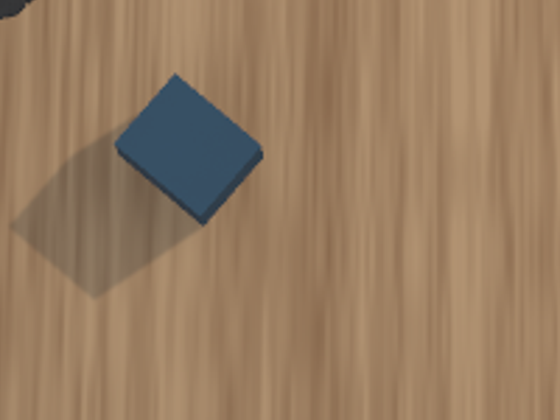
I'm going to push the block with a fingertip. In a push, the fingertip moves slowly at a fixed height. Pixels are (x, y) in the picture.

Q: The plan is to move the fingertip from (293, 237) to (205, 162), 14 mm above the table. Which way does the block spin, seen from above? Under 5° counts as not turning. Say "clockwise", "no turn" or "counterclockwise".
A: no turn
